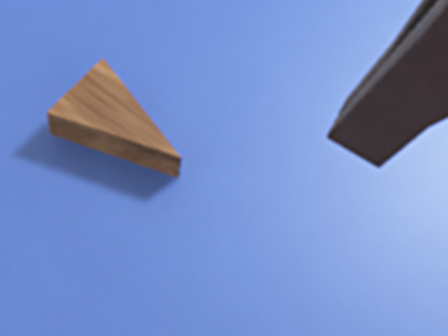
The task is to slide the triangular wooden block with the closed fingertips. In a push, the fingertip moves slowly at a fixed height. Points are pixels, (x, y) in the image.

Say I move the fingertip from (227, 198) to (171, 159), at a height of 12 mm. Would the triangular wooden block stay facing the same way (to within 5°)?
Yes.

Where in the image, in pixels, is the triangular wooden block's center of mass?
(110, 119)
